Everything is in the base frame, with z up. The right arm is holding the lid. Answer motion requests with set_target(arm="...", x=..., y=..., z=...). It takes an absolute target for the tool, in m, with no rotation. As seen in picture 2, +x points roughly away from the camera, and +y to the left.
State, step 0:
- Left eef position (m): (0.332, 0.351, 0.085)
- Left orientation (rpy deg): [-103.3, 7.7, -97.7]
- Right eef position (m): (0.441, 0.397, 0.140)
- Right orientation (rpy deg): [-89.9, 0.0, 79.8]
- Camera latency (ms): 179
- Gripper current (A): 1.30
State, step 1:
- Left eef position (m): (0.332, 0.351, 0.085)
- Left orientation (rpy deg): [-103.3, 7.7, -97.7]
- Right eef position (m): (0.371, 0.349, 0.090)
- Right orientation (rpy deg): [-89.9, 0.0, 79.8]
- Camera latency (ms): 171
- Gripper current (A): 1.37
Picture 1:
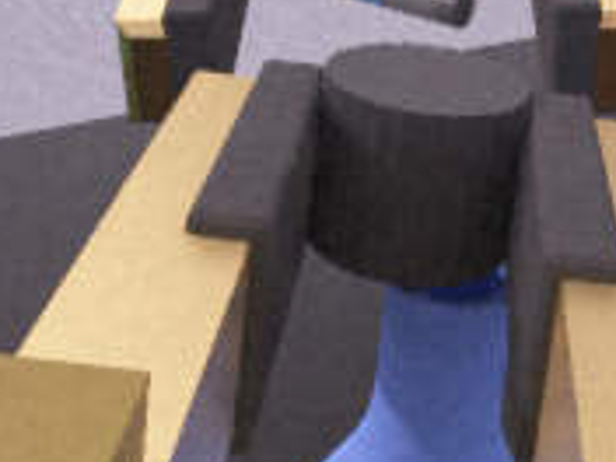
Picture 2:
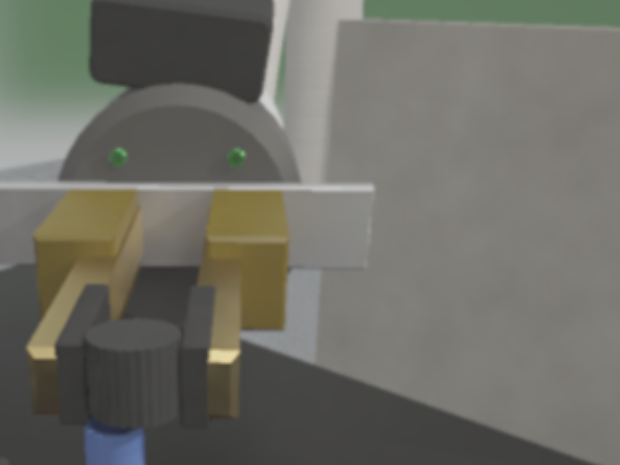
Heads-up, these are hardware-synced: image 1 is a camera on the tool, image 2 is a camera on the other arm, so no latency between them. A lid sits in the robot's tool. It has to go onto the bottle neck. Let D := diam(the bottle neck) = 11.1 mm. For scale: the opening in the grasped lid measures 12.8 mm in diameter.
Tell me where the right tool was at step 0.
(0.441, 0.397, 0.140)
